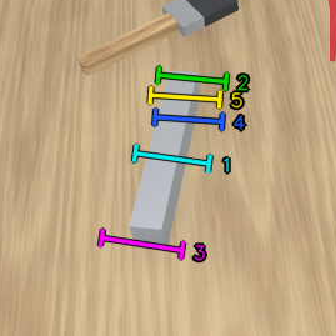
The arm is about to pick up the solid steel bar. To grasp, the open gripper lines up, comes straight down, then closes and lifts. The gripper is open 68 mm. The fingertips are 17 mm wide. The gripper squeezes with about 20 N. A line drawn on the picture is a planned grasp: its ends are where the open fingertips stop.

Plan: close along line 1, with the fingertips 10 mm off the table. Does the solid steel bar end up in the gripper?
Yes
